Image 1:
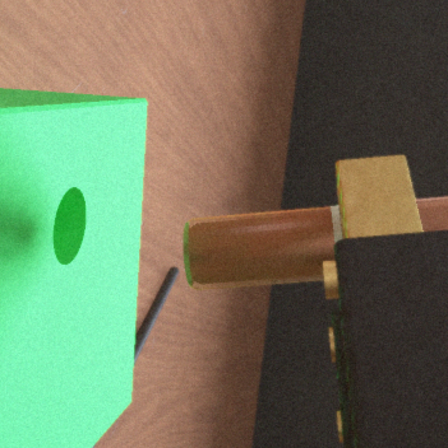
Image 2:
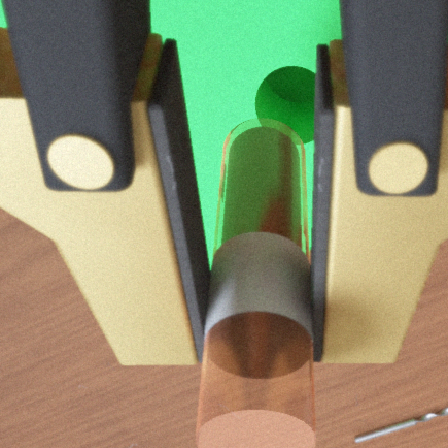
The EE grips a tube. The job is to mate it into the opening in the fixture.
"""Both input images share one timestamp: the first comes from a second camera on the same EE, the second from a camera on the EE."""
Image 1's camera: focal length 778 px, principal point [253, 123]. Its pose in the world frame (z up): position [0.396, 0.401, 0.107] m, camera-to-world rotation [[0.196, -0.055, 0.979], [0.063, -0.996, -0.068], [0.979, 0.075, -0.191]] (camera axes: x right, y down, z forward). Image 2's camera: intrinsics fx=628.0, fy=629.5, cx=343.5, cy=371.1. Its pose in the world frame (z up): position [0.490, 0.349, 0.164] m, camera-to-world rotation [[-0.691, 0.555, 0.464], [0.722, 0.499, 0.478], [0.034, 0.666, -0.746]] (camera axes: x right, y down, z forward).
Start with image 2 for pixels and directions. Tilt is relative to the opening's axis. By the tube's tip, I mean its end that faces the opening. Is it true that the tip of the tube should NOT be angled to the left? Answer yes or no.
yes
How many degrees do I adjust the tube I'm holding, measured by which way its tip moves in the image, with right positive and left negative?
4°
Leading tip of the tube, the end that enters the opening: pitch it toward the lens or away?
Away
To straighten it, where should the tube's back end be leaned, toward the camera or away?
It should be leaned toward the camera.
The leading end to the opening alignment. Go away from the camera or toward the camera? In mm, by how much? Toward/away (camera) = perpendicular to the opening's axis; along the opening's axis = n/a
away, 0.1 mm
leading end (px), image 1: [188, 254]
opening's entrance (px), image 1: [70, 225]
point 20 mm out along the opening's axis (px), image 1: [181, 237]
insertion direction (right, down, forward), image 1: [-0.98, -0.07, 0.19]
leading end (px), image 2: [264, 151]
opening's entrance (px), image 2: [293, 107]
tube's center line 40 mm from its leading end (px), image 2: [258, 366]
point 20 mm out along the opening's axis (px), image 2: [290, 153]
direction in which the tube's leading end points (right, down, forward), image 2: [-0.06, -0.80, 0.59]
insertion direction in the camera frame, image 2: [-0.03, -0.67, 0.75]
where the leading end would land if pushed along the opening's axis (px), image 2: [271, 102]
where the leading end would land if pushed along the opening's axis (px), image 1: [74, 241]
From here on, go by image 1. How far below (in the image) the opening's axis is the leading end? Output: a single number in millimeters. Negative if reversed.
+2.7
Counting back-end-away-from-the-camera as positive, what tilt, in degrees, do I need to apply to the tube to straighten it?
-5 degrees
